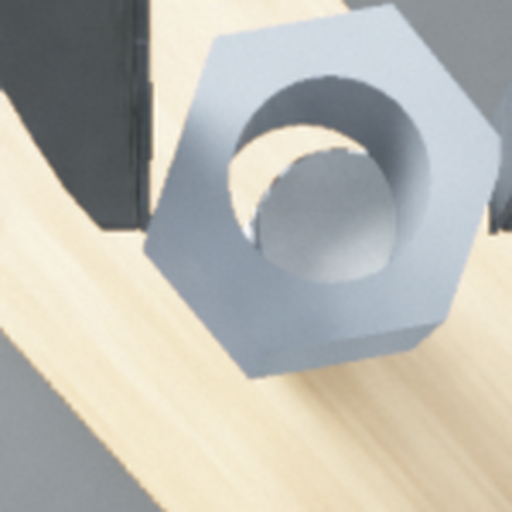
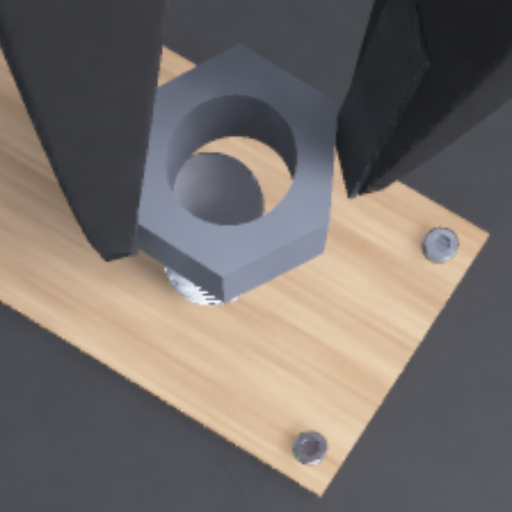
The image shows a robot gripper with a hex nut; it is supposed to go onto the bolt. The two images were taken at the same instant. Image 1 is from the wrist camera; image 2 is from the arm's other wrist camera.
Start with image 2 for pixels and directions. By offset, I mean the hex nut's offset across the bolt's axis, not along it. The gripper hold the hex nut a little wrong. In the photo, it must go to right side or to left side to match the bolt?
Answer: Left side

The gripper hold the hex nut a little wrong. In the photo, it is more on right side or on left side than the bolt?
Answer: Right side
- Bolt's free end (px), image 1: (339, 233)
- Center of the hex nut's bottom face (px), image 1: (304, 222)
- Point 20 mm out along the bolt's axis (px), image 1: (385, 169)
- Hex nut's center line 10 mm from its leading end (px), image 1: (323, 191)
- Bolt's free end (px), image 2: (207, 205)
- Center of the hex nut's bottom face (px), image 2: (232, 196)
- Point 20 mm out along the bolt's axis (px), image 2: (201, 151)
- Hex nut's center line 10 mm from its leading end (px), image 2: (231, 170)
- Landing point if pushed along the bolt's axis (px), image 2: (232, 201)
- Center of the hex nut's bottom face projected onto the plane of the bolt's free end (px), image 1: (300, 227)

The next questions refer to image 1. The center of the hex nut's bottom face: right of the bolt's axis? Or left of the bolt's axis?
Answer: Left

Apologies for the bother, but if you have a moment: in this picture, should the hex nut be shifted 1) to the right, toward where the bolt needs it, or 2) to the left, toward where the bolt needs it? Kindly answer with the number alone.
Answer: 1
